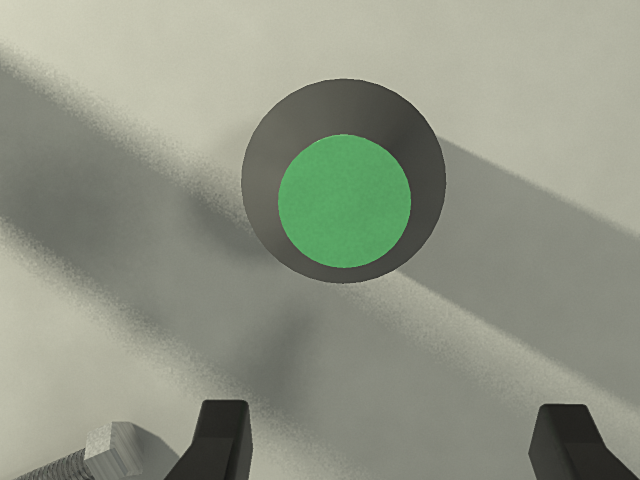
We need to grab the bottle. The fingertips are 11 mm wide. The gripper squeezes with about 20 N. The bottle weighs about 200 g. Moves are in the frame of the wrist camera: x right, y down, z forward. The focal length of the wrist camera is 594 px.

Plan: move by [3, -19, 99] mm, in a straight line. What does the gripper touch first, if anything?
Nothing
